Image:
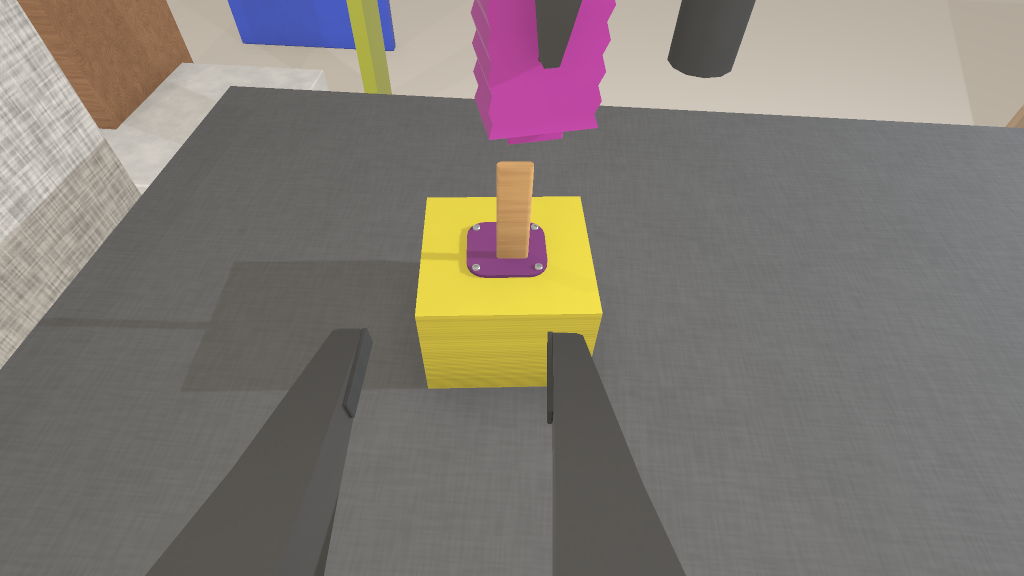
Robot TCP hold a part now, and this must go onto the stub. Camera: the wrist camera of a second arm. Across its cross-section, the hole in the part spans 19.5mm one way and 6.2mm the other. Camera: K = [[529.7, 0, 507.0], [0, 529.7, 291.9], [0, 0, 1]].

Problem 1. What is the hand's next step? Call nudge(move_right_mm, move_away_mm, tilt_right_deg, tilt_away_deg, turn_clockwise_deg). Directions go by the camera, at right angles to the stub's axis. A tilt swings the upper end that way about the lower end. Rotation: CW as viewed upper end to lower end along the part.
nudge(-7.2, 12.1, 1, -1, 10)
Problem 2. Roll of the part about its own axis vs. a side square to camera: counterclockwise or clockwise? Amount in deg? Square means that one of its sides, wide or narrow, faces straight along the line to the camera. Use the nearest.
Counterclockwise, 15°
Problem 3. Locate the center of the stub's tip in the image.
[515, 164]
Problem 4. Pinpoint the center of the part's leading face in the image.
[532, 135]
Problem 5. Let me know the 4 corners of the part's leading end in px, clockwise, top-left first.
[503, 132], [555, 126], [562, 139], [508, 145]
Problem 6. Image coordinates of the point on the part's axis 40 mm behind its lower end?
[537, 40]
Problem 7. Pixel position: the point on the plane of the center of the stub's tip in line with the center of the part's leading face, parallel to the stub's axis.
[529, 180]
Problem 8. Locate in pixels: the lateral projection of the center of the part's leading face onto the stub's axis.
[517, 119]
